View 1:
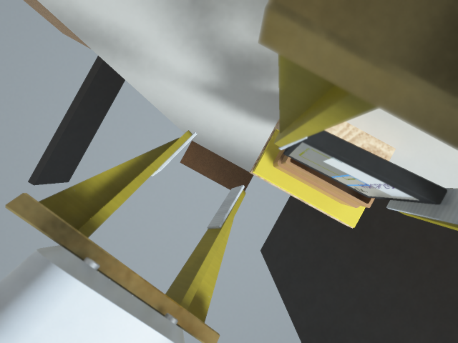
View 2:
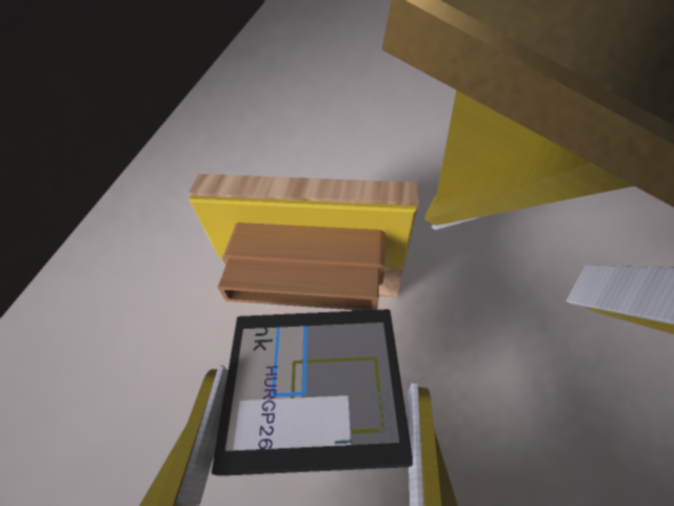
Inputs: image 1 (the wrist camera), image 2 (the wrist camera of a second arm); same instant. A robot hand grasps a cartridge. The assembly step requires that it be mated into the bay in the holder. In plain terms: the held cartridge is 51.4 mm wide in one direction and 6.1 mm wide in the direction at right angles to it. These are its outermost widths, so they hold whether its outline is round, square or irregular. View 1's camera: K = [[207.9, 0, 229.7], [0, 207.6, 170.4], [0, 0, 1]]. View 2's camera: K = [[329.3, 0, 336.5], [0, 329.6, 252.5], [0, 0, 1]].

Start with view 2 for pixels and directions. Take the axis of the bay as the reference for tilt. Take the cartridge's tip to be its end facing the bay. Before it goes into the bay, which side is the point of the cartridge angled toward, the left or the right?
It's angled toward the left.
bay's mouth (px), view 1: (331, 177)
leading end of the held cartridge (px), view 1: (327, 170)
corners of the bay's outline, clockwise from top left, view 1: (294, 151), (373, 194), (368, 204), (289, 161)
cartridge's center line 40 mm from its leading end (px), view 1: (363, 162)
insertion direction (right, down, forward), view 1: [0.01, 0.01, 1.00]
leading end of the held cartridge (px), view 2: (314, 316)
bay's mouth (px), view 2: (298, 299)
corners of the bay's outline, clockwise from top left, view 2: (223, 289), (373, 299), (372, 309), (228, 299)
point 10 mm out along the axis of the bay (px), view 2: (293, 325)
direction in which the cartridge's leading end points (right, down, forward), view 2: [-0.04, -0.79, 0.61]
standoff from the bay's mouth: 5 mm
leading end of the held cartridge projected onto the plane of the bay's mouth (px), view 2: (316, 302)
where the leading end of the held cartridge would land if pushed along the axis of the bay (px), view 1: (322, 170)
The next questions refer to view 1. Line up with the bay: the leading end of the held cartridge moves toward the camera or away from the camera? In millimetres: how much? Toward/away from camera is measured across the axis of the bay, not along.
away, 5 mm
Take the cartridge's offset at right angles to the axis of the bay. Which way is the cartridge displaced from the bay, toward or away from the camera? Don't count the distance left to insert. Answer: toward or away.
toward
